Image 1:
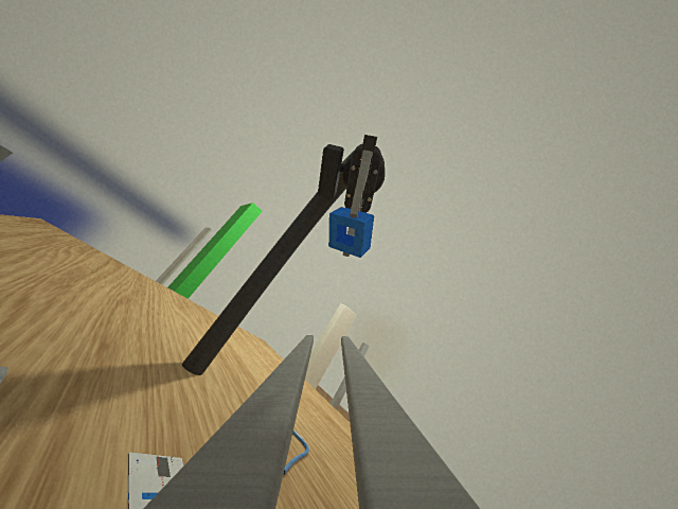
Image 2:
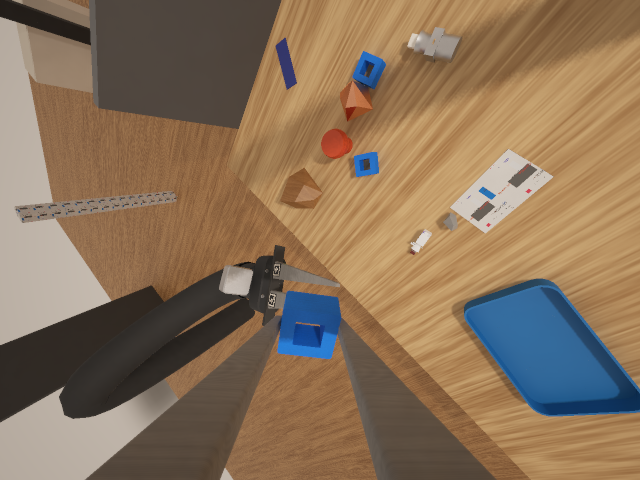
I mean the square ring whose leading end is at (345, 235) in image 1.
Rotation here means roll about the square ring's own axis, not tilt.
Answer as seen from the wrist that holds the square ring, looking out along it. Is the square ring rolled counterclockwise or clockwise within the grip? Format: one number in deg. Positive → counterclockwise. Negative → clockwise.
-6.7
